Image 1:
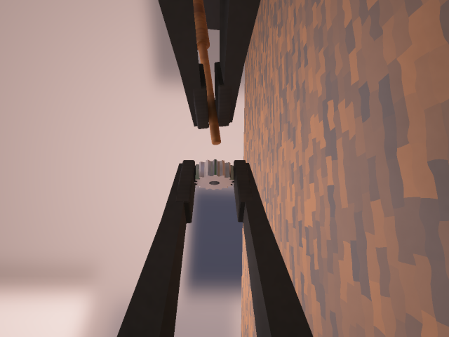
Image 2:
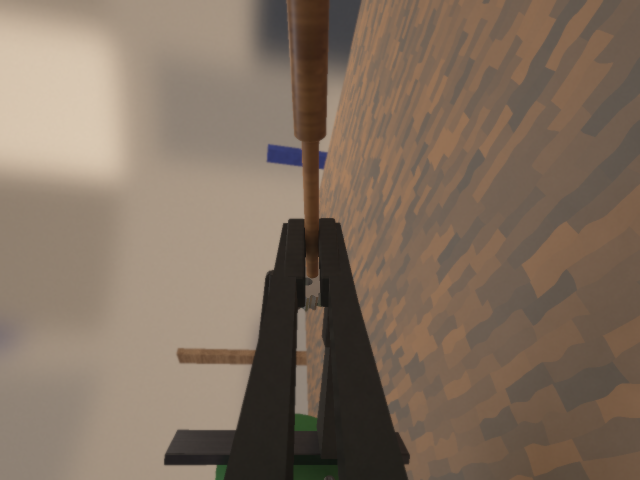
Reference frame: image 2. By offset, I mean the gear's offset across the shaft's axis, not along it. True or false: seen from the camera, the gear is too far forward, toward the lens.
False
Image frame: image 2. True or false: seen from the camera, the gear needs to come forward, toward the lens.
True
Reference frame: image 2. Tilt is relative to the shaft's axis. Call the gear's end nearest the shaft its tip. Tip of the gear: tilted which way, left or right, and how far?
7.7° to the right
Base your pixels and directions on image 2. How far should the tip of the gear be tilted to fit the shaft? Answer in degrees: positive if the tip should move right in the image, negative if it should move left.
-7.7°
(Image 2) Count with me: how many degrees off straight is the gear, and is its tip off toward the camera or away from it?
11.1 degrees, away from the camera.
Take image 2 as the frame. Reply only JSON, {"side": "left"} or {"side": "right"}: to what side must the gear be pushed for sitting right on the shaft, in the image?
{"side": "right"}
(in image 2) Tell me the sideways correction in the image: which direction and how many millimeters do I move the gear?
Right, 2.8 mm
